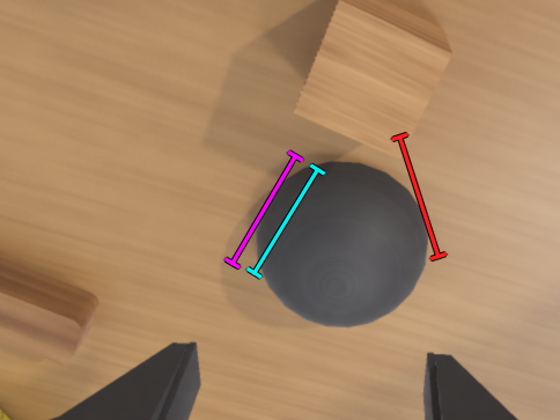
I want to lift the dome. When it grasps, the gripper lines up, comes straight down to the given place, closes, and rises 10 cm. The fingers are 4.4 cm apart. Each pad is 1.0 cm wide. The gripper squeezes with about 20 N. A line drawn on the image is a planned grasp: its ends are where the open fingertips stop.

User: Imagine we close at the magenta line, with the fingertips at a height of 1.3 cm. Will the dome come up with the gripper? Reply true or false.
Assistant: false
